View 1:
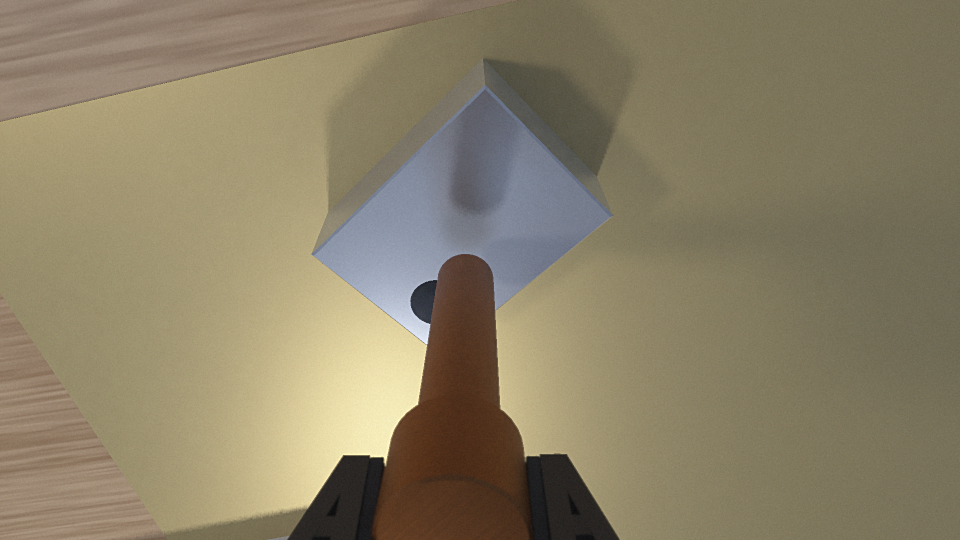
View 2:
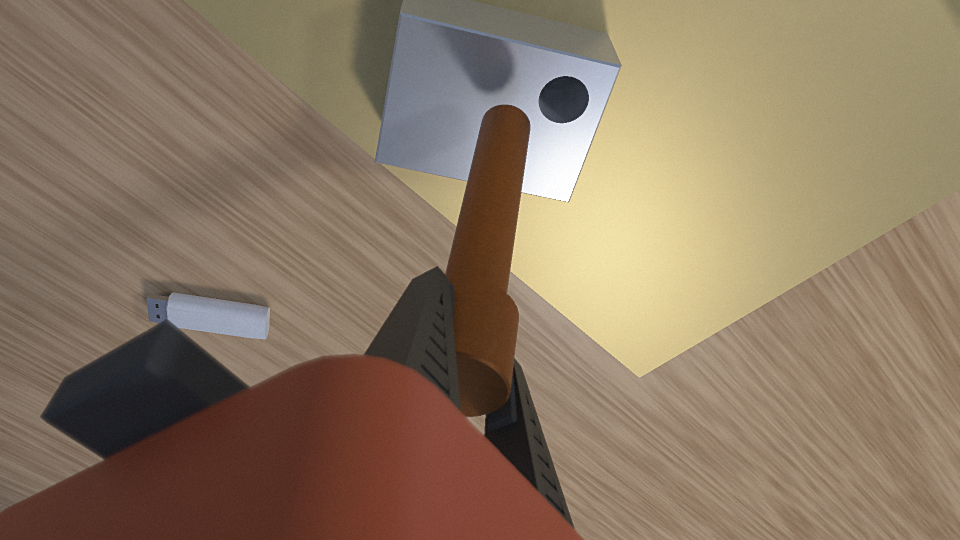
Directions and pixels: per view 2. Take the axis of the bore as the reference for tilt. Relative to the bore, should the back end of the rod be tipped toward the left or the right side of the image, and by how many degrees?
Toward the right side, 9 degrees
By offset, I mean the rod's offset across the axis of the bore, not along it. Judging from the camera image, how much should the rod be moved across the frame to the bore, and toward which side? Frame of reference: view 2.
18.6 mm toward the right
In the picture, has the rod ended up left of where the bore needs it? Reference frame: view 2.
Yes
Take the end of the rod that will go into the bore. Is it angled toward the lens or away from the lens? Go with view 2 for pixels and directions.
Toward the lens
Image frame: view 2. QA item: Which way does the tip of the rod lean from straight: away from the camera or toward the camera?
The tip leans 4° toward the camera.
